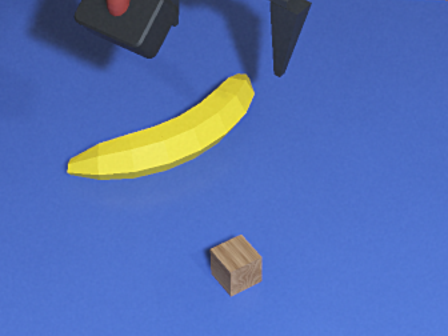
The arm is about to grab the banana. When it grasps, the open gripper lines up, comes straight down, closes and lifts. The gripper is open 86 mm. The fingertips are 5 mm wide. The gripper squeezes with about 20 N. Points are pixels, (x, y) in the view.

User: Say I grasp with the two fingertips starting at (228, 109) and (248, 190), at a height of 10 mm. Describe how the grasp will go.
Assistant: A finger hits the banana on the way in.
